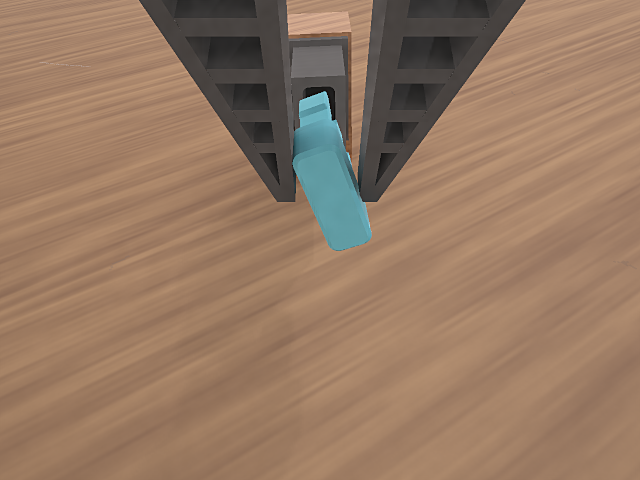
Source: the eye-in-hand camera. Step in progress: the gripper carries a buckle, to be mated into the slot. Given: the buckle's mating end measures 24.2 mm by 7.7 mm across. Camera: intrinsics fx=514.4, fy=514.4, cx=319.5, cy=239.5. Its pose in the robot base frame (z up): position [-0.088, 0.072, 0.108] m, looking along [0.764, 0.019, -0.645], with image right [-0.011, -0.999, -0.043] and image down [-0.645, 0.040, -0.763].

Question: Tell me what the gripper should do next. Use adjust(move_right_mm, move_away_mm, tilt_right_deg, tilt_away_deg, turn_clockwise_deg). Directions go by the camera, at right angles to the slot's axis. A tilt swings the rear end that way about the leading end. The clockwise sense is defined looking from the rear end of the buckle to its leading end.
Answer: adjust(-1.5, 4.1, -2, 3, 17)
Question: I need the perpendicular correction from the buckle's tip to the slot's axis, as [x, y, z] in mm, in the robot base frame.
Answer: [0.0, 1.6, -4.1]
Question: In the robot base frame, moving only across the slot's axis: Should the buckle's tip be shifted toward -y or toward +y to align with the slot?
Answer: +y
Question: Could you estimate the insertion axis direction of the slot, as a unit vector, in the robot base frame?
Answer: [1.00, 0.00, 0.00]
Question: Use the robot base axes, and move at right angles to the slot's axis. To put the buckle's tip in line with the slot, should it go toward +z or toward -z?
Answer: -z
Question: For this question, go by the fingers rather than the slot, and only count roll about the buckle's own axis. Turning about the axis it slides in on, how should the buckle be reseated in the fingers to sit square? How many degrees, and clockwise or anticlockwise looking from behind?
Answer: 19.8 degrees clockwise
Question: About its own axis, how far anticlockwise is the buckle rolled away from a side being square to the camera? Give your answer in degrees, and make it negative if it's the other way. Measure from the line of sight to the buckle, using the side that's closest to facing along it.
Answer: 13.0
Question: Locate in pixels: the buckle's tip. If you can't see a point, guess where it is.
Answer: (325, 130)
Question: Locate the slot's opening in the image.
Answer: (320, 127)
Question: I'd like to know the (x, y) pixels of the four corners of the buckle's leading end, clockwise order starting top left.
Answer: (298, 100), (325, 90), (350, 158), (325, 167)
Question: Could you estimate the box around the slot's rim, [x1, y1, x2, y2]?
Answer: [302, 86, 336, 165]
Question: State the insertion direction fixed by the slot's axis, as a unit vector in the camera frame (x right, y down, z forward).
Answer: [-0.01, -0.65, 0.76]
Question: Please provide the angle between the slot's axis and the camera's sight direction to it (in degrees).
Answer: 27.9
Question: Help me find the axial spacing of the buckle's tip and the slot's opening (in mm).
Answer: 10
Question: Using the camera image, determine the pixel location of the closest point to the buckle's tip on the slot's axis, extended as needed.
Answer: (320, 144)
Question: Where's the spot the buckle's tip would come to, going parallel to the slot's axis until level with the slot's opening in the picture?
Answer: (325, 115)
